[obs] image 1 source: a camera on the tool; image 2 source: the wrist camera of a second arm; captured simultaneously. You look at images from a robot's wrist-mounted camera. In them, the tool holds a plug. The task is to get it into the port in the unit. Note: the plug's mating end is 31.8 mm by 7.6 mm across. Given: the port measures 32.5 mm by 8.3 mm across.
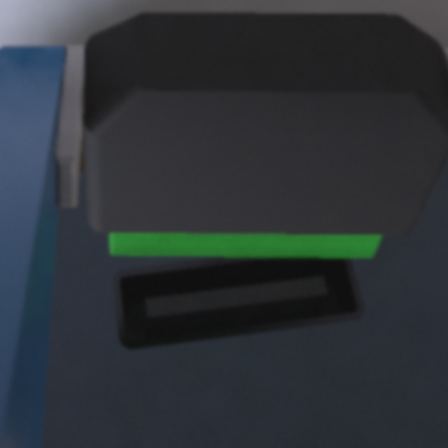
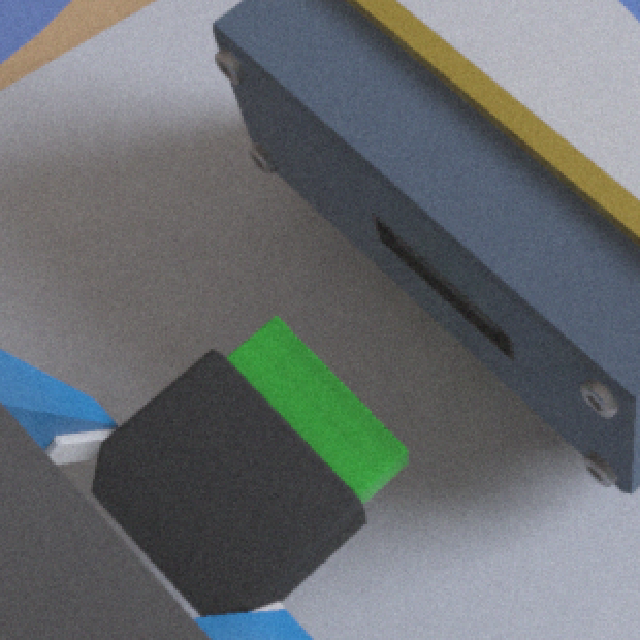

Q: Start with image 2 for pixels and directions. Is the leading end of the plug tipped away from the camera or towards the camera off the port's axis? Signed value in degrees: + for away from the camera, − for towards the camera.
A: 0

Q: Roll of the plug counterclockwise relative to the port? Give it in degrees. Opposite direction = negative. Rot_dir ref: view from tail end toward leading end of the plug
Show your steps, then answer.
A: Across its leading end, its midline runs from (277, 322) to (408, 456)
Matched to the port, that would run from (279, 327) to (407, 452)
So it's rolled about 7° clockwise
So: -7
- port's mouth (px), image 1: (237, 294)
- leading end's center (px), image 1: (239, 224)
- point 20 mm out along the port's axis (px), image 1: (250, 236)
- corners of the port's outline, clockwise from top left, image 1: (118, 277), (341, 249), (359, 312), (125, 342)
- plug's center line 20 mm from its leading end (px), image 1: (254, 148)
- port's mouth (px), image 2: (442, 286)
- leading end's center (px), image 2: (342, 388)
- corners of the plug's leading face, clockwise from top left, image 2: (275, 314), (408, 449), (409, 463), (279, 330)
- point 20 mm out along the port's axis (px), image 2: (354, 364)
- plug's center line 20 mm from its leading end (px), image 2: (248, 471)
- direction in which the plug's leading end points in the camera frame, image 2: [0.71, -0.63, 0.31]
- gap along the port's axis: 24.2 mm
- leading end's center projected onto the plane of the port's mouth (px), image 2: (449, 293)
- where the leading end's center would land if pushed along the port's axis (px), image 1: (224, 295)

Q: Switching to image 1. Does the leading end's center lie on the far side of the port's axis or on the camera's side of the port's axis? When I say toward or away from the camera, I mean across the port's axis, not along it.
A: camera's side

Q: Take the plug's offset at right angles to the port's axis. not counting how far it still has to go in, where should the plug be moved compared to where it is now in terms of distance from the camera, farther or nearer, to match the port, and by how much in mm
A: farther, 0.7 mm
